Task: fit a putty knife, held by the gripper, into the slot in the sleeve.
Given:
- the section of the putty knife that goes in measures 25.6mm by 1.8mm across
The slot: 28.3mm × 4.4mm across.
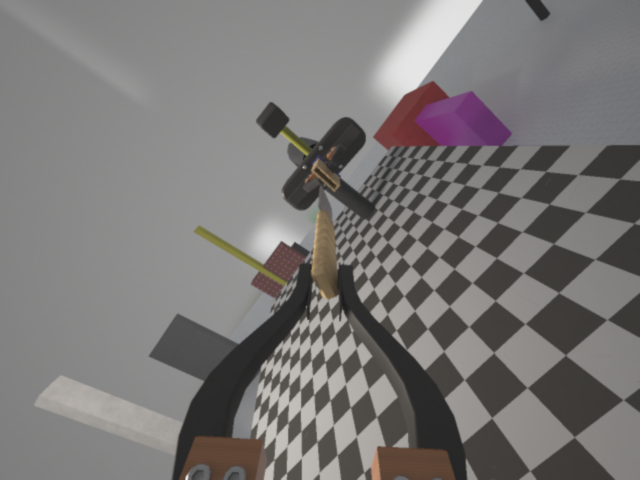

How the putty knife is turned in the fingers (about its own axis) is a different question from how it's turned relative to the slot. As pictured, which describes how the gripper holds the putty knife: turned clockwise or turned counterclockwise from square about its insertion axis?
It's held turned counterclockwise from square.
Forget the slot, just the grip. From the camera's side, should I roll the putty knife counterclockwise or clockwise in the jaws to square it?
clockwise
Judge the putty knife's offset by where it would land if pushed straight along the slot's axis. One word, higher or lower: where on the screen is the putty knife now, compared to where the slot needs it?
lower
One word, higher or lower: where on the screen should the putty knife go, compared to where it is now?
higher
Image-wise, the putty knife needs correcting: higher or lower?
Higher
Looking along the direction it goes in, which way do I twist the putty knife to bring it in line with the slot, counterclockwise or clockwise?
Twist it 24.5° counterclockwise.
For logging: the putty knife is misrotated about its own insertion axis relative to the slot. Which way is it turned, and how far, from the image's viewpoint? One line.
clockwise 24.5 degrees
